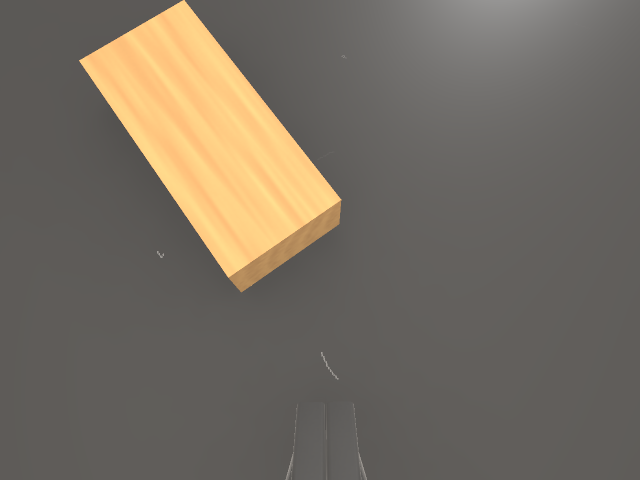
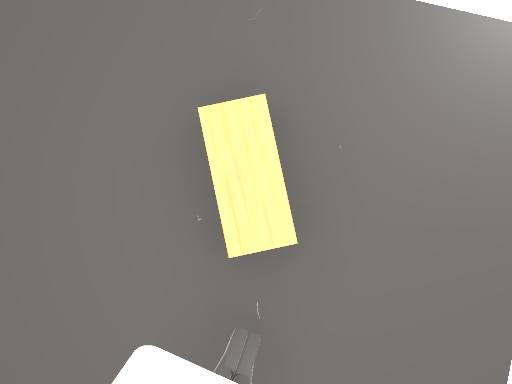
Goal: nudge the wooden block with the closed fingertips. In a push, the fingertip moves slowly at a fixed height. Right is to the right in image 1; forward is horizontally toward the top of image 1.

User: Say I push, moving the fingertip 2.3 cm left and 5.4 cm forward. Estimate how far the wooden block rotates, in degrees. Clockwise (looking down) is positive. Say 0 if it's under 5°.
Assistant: 0
